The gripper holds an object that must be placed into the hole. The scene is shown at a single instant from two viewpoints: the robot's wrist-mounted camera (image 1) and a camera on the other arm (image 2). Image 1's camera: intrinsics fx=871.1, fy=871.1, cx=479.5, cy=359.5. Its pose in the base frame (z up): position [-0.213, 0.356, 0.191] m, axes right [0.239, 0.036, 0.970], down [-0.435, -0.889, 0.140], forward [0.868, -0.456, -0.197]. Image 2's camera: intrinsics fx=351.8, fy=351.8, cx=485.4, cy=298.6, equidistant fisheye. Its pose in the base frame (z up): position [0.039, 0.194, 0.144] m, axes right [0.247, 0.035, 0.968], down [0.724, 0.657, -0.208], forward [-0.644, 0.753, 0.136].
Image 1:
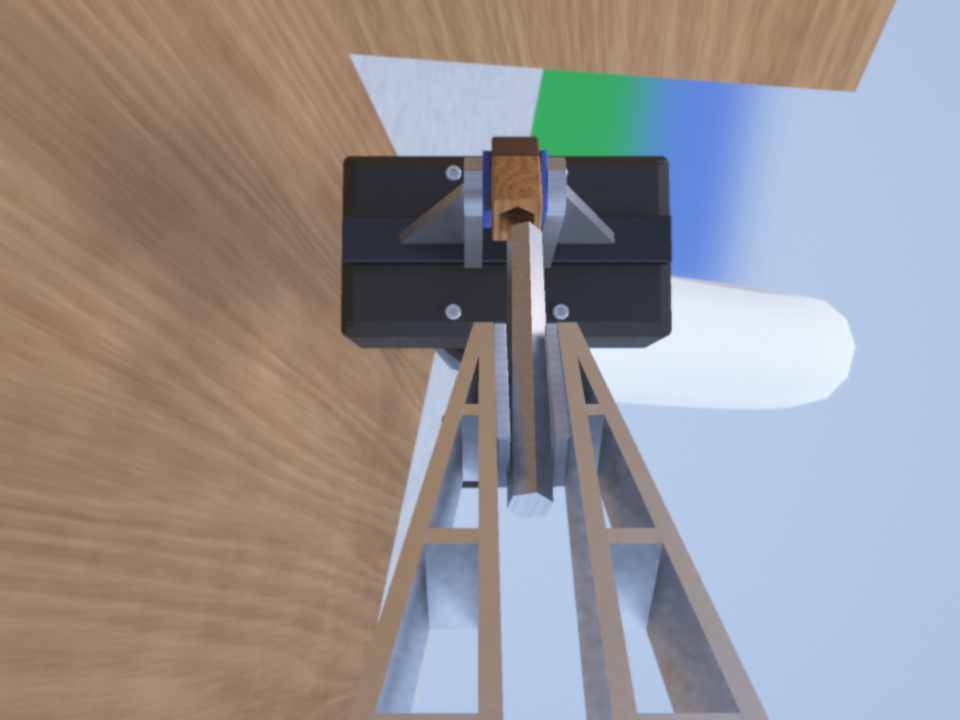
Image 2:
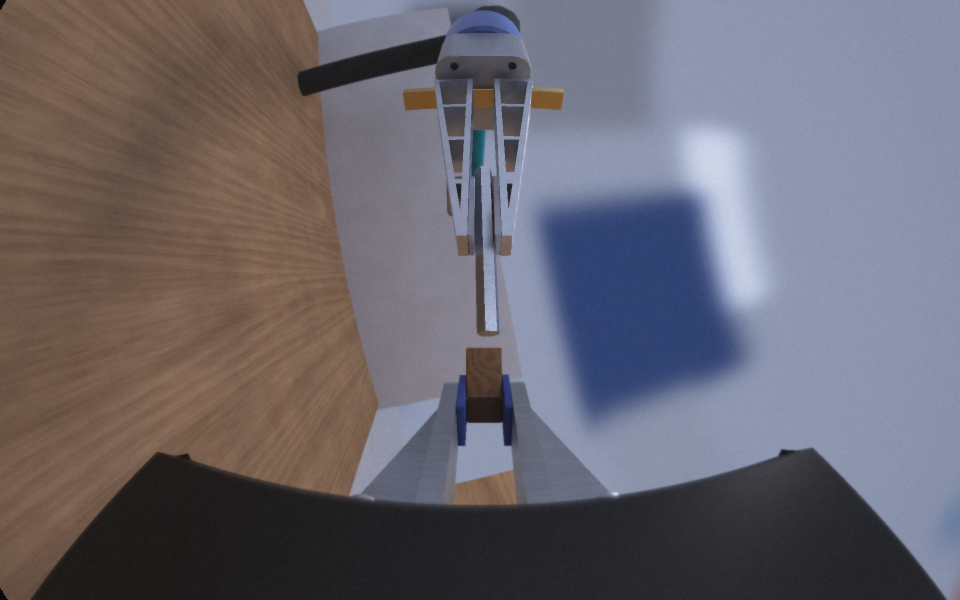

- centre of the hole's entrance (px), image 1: [516, 221]
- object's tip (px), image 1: [524, 235]
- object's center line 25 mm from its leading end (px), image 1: [525, 311]
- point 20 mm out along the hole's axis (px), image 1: [519, 284]
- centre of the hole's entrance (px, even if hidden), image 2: [484, 350]
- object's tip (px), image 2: [488, 333]
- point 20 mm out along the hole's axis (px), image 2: [483, 293]
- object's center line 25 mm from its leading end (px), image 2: [486, 268]
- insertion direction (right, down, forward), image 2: [0.01, 0.96, -0.29]
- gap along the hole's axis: 6 mm
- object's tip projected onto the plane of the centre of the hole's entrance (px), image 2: [488, 350]
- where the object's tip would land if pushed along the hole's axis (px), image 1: [523, 217]
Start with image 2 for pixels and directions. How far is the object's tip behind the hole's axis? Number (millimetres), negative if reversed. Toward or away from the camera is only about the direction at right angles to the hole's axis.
1
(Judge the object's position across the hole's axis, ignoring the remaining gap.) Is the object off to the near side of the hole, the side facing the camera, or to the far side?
far
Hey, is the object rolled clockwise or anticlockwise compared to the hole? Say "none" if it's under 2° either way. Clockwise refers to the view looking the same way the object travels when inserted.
clockwise
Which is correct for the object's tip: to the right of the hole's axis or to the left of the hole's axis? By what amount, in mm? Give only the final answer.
1 mm right
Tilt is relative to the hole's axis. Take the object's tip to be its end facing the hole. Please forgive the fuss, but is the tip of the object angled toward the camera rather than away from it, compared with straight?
Yes
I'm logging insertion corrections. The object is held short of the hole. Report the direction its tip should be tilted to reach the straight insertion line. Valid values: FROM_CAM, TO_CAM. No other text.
FROM_CAM
